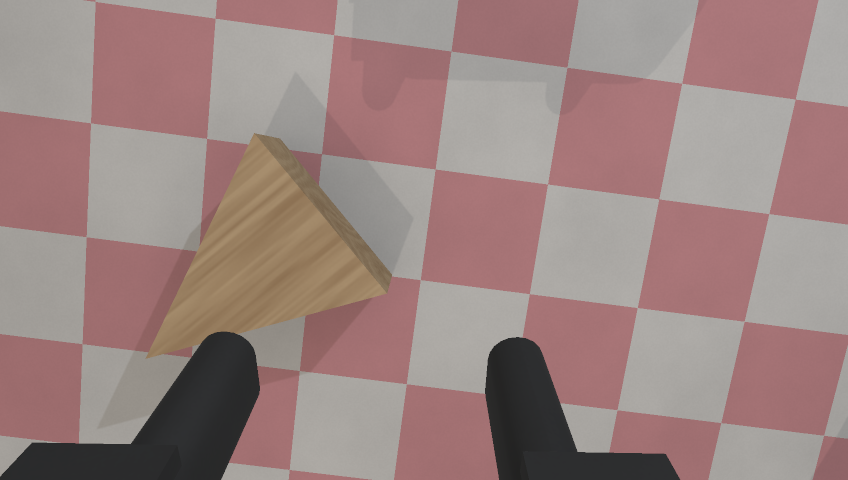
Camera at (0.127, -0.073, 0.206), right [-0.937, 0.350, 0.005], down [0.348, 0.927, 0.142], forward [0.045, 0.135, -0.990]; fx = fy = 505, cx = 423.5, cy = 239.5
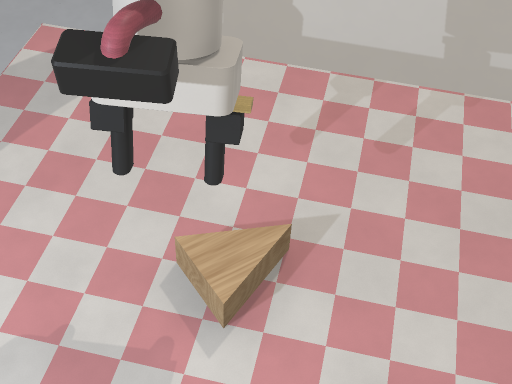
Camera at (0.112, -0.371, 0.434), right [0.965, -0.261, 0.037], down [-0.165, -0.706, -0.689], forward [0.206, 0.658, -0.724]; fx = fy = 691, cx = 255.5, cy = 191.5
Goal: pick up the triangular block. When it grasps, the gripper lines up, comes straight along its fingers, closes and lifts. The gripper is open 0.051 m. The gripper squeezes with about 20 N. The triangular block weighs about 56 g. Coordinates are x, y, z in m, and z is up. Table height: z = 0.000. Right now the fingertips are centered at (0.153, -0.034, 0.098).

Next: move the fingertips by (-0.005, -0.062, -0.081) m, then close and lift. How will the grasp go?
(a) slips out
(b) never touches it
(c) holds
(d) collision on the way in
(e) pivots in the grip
d

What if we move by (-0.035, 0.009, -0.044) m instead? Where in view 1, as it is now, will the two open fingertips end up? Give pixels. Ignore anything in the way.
(420, 299) and (584, 303)

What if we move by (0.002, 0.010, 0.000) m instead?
(270, 410) and (494, 414)

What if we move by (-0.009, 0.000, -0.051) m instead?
(334, 296) and (491, 299)

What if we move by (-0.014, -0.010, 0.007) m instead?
(293, 313) and (538, 318)

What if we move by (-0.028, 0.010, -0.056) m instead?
(401, 299) and (553, 302)

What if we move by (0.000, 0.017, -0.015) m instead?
(303, 403) and (500, 406)
